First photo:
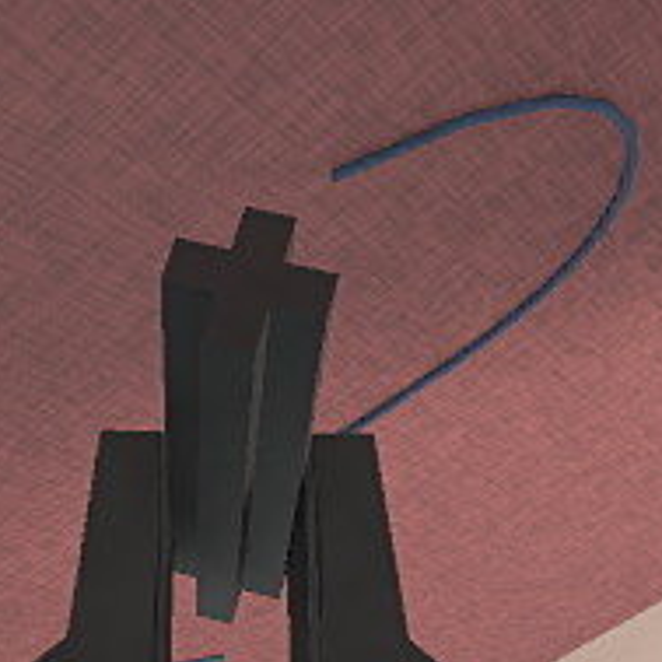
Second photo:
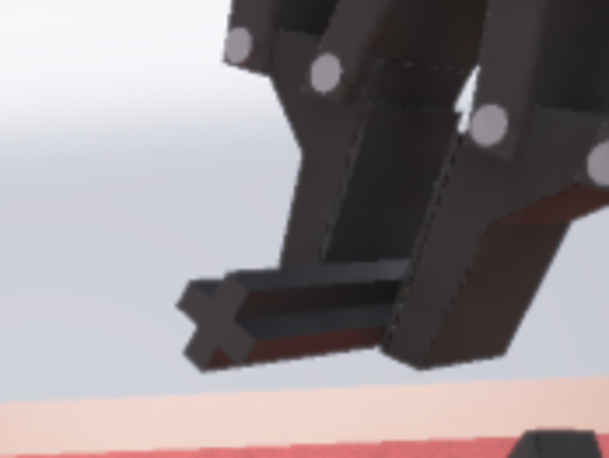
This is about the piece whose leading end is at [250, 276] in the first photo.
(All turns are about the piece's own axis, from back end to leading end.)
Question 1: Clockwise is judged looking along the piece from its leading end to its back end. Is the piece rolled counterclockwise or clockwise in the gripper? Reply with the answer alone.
clockwise
